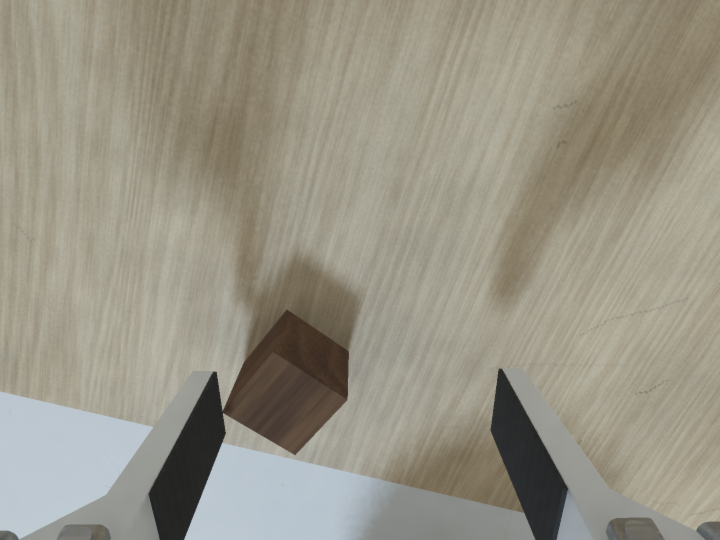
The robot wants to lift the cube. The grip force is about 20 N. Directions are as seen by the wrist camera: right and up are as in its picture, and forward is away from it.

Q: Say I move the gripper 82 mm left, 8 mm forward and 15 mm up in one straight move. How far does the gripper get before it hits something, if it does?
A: About 40 mm

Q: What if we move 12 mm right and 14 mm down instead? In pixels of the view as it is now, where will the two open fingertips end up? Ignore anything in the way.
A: [270, 456] and [542, 453]

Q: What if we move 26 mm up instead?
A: [221, 303] and [494, 301]

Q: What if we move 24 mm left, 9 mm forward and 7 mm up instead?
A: [146, 366] and [399, 364]

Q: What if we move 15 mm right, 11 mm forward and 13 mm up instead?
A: [285, 345] and [533, 343]
